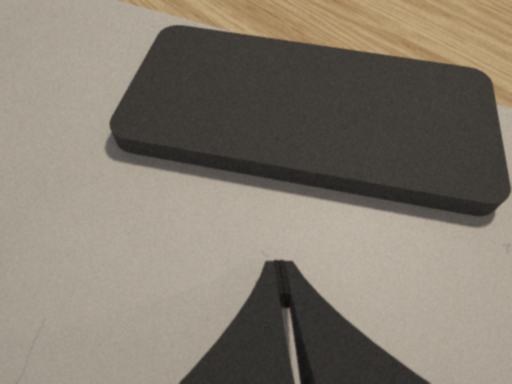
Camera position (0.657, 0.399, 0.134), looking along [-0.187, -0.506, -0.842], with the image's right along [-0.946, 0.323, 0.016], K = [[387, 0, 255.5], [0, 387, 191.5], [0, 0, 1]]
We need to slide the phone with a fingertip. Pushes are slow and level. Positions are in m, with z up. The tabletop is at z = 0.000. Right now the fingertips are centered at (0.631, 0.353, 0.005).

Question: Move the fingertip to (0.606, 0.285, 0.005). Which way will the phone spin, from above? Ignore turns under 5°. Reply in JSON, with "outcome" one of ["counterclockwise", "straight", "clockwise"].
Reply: {"outcome": "clockwise"}
